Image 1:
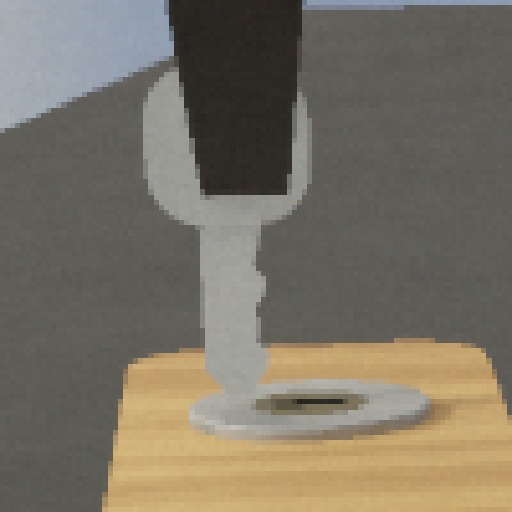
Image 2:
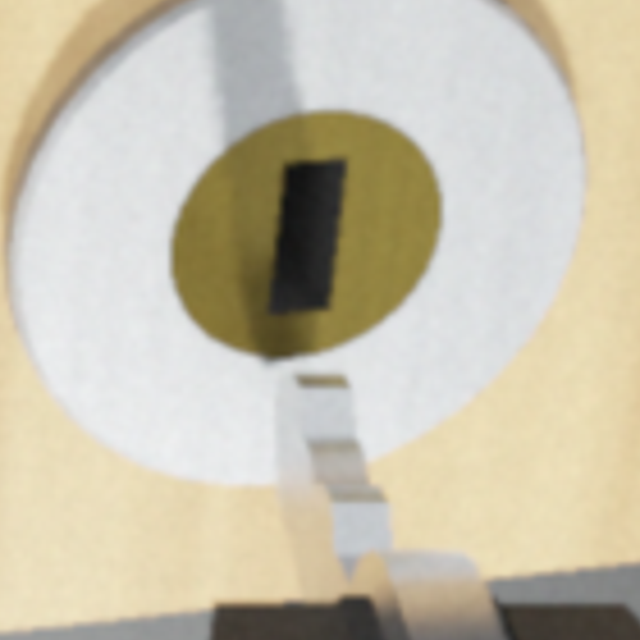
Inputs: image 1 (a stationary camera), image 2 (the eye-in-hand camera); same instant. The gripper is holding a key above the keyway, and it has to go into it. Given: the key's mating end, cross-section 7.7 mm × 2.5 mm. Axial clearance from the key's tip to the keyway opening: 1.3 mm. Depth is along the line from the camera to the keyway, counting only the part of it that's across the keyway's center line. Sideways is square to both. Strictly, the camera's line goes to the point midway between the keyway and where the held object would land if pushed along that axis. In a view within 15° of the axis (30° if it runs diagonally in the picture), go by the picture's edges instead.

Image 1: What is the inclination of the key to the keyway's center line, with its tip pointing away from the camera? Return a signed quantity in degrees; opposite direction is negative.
-10
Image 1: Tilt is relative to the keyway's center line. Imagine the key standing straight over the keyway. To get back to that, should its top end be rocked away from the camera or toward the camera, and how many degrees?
Toward the camera, 10 degrees.
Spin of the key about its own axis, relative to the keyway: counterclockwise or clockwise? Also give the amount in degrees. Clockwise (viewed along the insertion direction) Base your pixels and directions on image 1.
0°
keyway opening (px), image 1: x=310, y=403
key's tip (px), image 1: x=240, y=395
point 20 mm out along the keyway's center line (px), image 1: x=302, y=237
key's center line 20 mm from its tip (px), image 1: x=231, y=226
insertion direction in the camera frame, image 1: [0.01, 0.97, 0.25]
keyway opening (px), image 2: x=307, y=236
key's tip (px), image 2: x=301, y=397
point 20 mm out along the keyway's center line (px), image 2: x=470, y=486
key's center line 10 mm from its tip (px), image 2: x=337, y=524
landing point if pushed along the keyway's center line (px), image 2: x=292, y=382
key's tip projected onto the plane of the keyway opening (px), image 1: x=241, y=406
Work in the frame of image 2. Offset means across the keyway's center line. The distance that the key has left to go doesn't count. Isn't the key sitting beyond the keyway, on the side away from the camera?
Yes
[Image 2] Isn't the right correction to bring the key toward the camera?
Yes
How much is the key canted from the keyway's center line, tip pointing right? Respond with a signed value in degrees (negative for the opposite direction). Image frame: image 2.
8
